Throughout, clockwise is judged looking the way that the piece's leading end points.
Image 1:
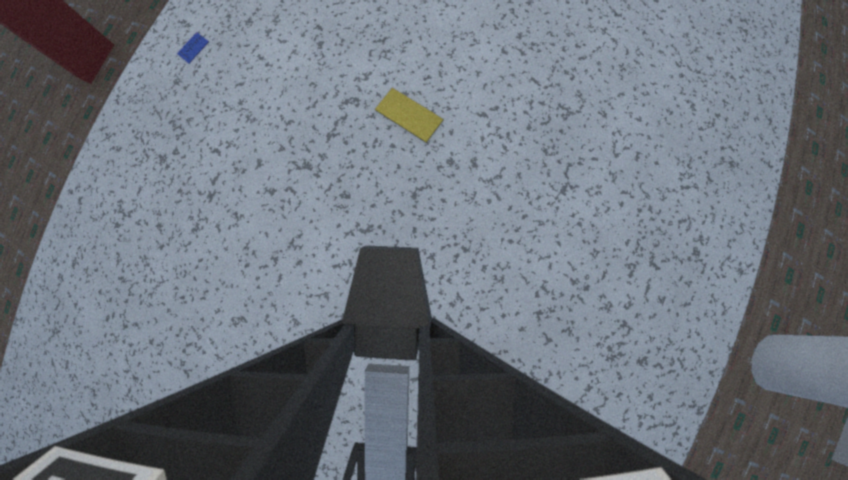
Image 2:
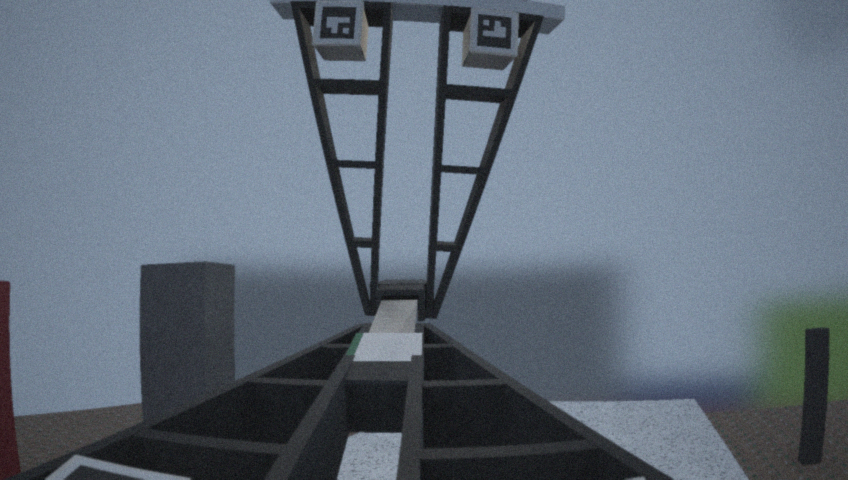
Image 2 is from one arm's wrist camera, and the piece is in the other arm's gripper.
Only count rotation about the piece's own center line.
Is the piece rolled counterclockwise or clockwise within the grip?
clockwise
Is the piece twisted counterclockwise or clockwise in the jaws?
clockwise
